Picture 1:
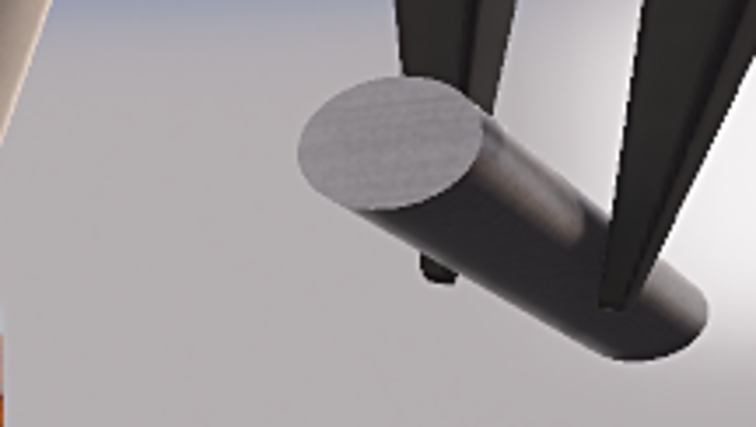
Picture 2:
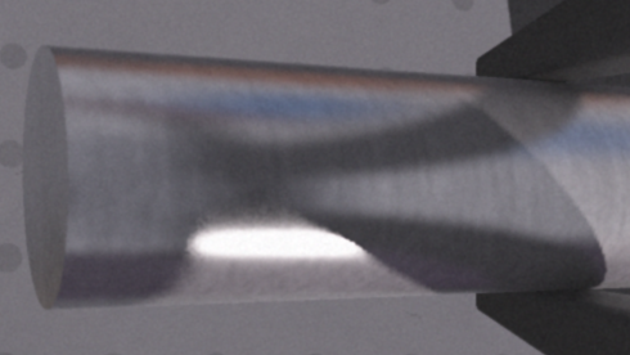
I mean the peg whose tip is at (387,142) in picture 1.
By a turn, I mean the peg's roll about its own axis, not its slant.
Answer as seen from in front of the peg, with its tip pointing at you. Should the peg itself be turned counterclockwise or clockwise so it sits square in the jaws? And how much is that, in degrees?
12° clockwise
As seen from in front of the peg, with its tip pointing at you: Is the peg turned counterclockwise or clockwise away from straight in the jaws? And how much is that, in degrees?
12° counterclockwise
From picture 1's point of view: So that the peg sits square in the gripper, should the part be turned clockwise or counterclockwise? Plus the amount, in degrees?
12° clockwise
